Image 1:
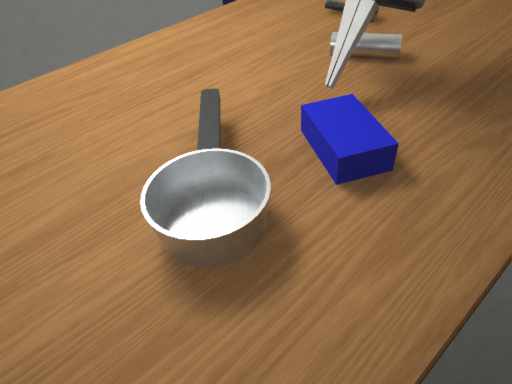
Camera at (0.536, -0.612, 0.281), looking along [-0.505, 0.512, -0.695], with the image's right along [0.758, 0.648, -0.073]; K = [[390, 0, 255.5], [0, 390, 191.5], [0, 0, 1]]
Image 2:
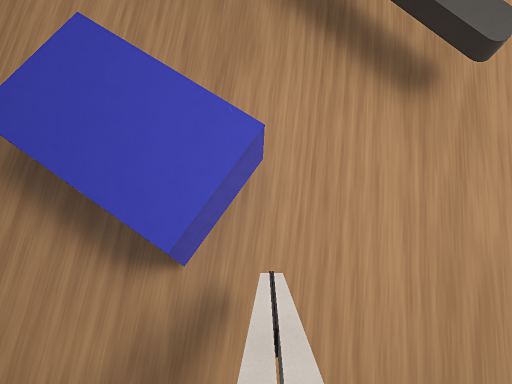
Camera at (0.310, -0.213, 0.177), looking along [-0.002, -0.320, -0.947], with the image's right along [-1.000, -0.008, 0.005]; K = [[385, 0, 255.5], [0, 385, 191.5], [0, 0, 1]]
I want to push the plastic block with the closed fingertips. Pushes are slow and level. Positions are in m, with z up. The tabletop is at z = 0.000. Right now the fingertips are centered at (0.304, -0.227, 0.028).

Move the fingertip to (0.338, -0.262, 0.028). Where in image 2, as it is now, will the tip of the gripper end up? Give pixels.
(185, 195)

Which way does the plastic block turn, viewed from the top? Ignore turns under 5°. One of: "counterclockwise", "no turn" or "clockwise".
no turn
